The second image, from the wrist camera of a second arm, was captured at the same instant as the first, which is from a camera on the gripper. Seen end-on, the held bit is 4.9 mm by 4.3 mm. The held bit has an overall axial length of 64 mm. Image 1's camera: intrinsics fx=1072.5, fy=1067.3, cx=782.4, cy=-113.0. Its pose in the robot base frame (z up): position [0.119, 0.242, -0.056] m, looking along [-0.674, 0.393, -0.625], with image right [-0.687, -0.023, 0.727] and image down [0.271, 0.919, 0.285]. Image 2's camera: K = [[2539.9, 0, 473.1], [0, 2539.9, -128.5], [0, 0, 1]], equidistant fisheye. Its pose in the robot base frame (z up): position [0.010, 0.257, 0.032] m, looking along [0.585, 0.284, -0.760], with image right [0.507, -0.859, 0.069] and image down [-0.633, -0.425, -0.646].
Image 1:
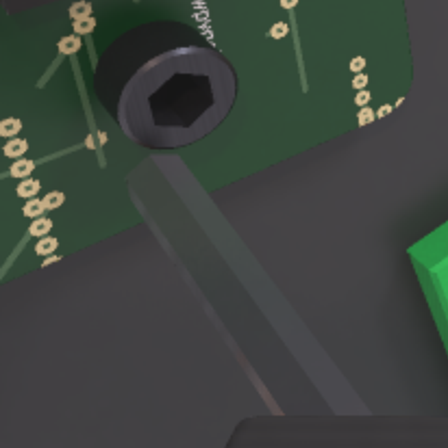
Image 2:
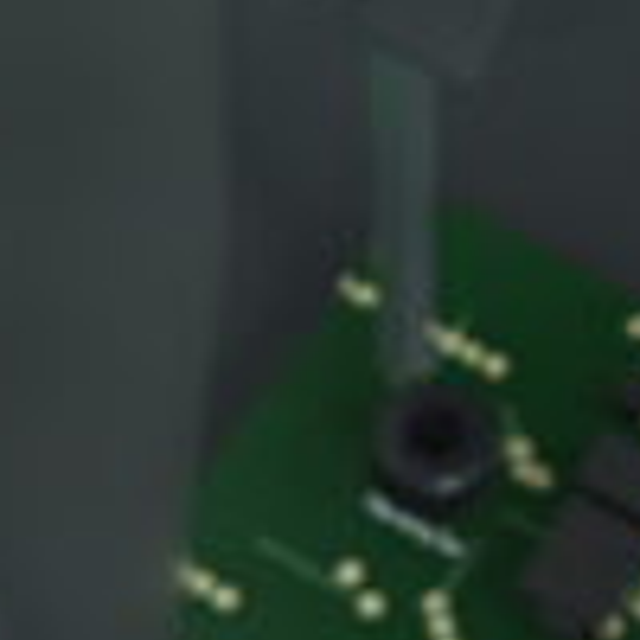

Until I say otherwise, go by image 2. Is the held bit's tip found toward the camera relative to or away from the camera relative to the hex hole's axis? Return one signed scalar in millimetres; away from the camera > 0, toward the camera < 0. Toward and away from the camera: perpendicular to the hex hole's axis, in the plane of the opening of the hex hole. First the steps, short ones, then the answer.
Image 2: tip at (406, 356), hex hole at (433, 432)
Image 1: tip at (153, 175), hex hole at (182, 100)
Let g be the gap along the axis, d the offset away from image 2's camera, and s the offset to the right in image 2
s ≈ -2.9 mm
In image 2 it looks 5.8 mm out along the axis: 0.47 g + 0.88 d + 0.01 s = 5.8
In image 1 it looks -5.5 mm across the axis (right is positive): -1.0 d - 0.07 s = -5.5
Solving: g = 1.7 mm, d = 5.7 mm
So: +5.7

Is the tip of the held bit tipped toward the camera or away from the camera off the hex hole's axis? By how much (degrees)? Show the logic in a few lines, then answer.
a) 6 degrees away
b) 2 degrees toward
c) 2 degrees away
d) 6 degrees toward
If it were straight, the held bit would be seen about 30° from end-on
It's seen about 32° from end-on
Its rear end leans 32 - 30 = 2° away from the camera, so its tip points toward the camera
So: b

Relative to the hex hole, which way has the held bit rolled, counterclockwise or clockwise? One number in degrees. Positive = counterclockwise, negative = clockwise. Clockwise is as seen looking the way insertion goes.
0

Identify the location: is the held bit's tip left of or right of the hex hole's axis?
Left
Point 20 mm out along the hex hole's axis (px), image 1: (280, 206)
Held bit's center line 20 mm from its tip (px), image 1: (248, 310)
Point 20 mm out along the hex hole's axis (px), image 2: (449, 306)
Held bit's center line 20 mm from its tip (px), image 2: (404, 213)
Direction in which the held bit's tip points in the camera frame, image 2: [-0.02, 0.68, 0.73]
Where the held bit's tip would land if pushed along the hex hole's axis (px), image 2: (405, 367)
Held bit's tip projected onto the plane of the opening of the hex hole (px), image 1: (146, 166)

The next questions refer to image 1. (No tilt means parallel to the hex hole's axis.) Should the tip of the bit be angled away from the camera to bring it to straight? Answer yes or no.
yes

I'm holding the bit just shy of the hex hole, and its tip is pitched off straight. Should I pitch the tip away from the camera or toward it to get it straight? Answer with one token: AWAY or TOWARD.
AWAY
